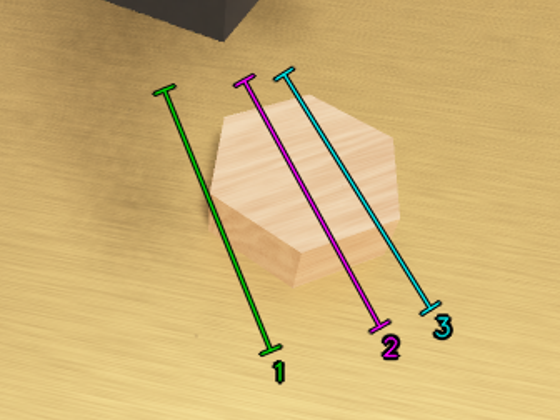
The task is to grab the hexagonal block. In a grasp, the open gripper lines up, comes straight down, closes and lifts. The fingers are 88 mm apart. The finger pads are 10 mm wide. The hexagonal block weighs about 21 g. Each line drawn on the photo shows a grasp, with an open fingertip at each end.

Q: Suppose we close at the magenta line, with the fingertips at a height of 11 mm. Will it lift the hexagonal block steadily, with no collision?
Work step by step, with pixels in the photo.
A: Open fingertips: [244, 80] and [379, 326]
Way in: clear.
The fingers overlap it by 6 mm from their tips.
Width at the pads: 48 mm
Once gripped, the pads press on it head-on.
Weight: about 21 g
Center of mass: [301, 183], 1 mm horizontally from the middle of where it's gripped
The pads can hold that.
Answer: Yes
